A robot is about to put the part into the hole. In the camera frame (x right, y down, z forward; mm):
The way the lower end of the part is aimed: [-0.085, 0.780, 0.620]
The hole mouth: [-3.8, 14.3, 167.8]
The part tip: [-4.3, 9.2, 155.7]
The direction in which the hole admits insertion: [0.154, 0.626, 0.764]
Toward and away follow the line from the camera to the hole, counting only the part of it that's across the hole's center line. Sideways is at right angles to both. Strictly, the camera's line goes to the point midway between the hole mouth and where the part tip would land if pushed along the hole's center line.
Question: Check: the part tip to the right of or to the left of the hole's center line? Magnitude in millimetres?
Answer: Right, 0.4 mm
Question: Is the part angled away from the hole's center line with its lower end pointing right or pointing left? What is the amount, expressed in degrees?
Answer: Left, 16°
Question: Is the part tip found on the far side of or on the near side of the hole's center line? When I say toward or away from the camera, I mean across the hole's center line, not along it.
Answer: Near side
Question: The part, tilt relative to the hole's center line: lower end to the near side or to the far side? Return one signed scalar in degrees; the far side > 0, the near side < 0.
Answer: -9
